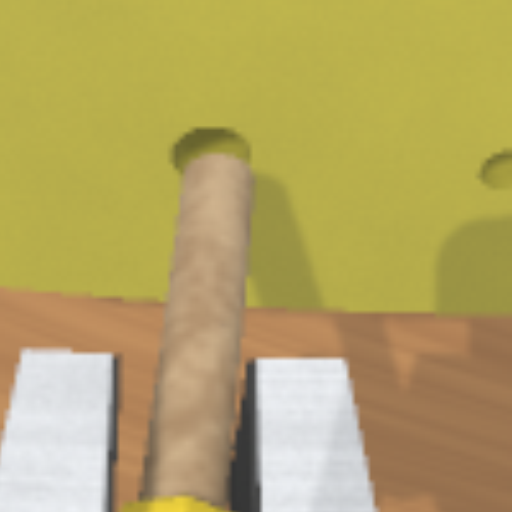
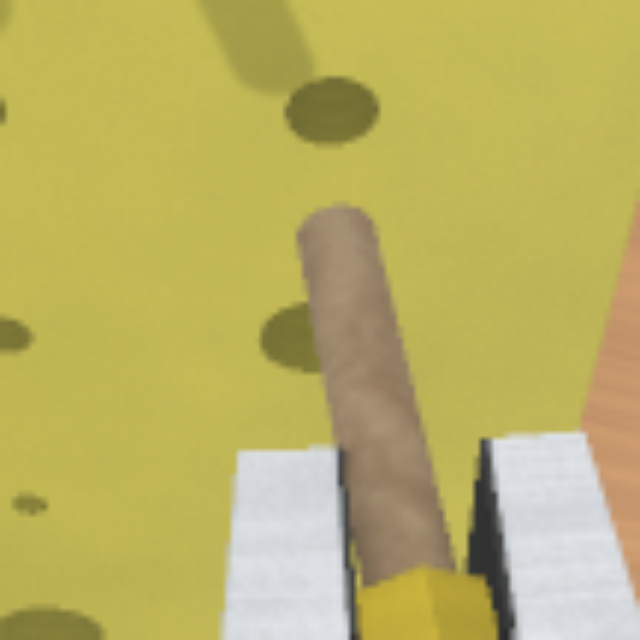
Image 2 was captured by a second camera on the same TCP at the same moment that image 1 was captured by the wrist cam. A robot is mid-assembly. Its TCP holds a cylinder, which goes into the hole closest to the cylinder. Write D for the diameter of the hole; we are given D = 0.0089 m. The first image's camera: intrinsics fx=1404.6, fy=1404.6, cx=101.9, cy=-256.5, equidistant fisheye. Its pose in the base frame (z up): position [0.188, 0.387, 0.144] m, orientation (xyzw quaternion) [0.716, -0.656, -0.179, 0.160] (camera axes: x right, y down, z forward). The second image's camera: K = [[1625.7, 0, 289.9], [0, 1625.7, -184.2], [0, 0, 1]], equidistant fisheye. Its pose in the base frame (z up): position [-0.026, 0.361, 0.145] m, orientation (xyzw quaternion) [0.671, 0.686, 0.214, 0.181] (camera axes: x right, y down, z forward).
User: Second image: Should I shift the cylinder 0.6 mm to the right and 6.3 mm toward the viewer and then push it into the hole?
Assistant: No. Tilt the cylinder's rear end 5 degrees to the left, pivoting on its tip. Then make that move, and guide it straight in.
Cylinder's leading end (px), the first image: (219, 176)
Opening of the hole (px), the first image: (211, 155)
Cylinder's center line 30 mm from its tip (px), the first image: (192, 417)
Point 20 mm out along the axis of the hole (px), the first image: (213, 292)
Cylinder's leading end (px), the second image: (335, 230)
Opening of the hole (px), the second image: (331, 112)
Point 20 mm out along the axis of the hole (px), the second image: (345, 269)
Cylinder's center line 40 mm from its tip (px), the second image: (412, 589)
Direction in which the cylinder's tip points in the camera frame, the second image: [-0.13, -0.50, 0.85]
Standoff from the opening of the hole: 9.5 mm
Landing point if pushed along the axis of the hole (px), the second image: (329, 159)
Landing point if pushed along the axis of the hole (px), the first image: (217, 114)
